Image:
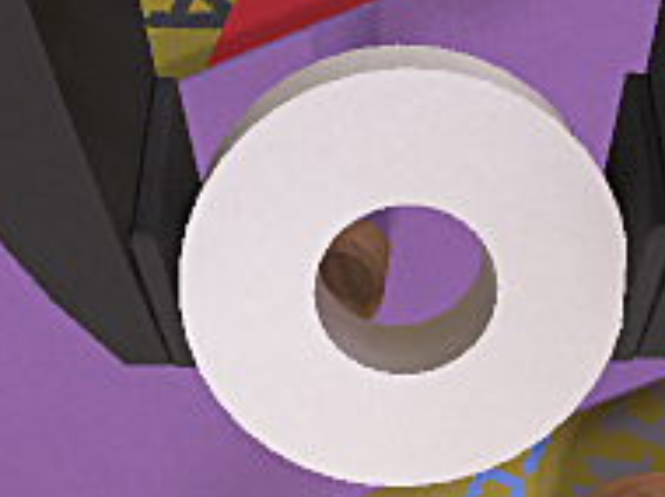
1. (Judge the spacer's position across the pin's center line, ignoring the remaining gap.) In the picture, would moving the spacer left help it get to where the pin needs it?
Yes

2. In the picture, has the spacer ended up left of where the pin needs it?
No

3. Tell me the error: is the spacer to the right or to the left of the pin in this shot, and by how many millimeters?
To the right, 5.5 millimeters

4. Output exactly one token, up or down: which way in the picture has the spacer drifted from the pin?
up

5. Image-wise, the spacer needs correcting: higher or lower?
Lower

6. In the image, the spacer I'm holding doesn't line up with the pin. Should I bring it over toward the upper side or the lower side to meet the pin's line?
lower

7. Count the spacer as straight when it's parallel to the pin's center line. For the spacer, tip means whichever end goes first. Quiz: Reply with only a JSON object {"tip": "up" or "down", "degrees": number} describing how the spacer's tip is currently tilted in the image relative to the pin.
{"tip": "up", "degrees": 17}

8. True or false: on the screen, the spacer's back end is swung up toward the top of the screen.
False

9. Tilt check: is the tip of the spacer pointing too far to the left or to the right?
left
